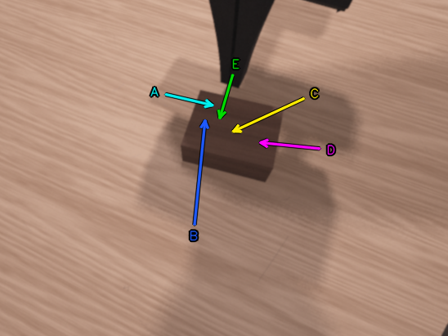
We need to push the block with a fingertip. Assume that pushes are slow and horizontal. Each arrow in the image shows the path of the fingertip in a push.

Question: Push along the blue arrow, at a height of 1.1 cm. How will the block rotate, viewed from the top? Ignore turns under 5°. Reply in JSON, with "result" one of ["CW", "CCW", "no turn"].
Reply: {"result": "CW"}
